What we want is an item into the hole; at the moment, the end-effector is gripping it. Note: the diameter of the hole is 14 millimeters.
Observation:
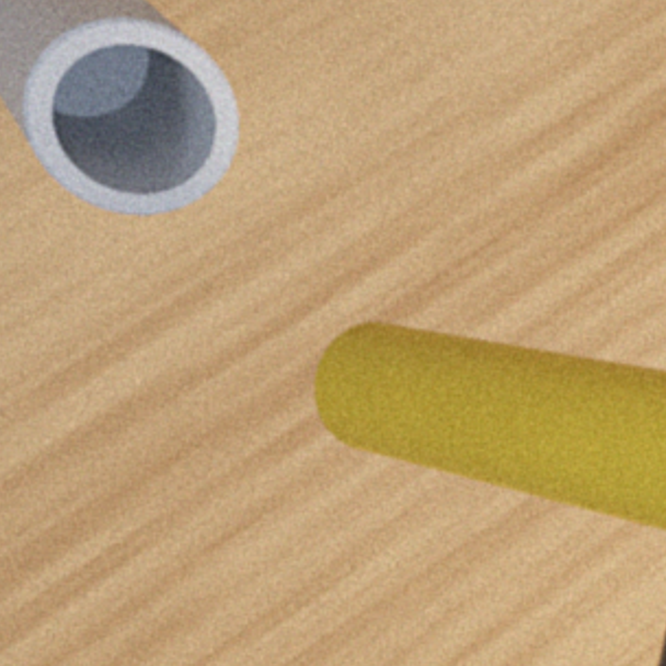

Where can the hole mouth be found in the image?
[136, 121]
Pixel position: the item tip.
[364, 384]
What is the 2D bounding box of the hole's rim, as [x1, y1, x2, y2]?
[51, 43, 215, 194]
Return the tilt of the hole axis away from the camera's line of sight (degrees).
17
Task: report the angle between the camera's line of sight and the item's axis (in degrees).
34
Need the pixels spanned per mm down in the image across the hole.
11.1
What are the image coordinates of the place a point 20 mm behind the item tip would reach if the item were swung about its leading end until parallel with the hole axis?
[432, 464]
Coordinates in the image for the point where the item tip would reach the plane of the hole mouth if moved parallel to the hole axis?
[339, 355]
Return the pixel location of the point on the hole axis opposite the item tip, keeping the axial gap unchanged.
[156, 144]
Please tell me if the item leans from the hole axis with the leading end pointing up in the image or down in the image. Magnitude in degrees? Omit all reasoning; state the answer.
10 deg down
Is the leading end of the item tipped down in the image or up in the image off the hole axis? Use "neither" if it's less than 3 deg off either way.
Down
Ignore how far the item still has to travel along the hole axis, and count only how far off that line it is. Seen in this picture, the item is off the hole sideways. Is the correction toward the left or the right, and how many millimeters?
Toward the left, 13.1 mm
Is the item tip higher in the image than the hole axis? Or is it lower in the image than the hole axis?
Lower
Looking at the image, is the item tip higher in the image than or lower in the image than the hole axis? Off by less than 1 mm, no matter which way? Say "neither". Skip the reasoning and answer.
Lower
